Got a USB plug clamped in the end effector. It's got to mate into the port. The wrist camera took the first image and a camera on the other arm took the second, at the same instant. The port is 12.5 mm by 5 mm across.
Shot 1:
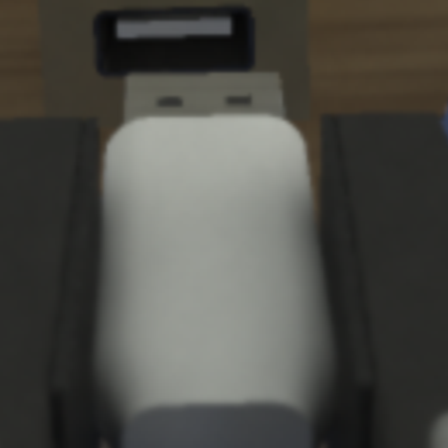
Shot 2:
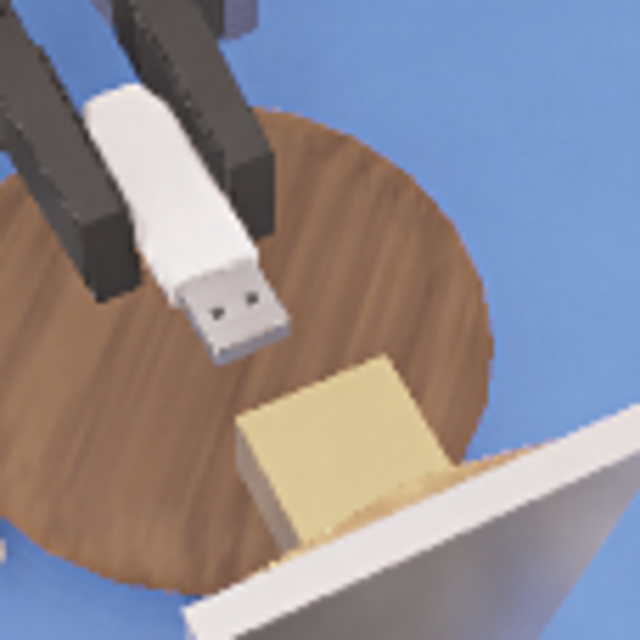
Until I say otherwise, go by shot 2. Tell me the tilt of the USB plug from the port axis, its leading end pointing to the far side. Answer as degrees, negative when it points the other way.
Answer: -2
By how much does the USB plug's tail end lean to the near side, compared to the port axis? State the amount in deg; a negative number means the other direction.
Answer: -2
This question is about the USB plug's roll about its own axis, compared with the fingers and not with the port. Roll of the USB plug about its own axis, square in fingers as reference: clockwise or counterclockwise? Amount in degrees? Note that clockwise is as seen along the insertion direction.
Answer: 0°
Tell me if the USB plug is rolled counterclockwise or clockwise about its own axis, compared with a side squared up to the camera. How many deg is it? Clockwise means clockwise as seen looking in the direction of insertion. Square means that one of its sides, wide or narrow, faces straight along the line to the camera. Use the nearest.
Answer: Can't tell exactly from this view: probably between 8° clockwise and 24° counterclockwise. I'd look again from closer, or from another side.
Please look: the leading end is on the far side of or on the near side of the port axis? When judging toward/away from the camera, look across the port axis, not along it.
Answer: near side
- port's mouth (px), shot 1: (174, 41)
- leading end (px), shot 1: (203, 98)
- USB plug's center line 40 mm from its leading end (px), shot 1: (214, 366)
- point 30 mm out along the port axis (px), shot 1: (169, 188)
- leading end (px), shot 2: (253, 344)
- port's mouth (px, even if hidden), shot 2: (309, 411)
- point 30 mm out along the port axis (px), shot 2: (218, 248)
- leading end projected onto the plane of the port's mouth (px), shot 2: (293, 418)
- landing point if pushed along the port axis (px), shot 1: (203, 40)
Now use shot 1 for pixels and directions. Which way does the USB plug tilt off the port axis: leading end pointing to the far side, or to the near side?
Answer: near side
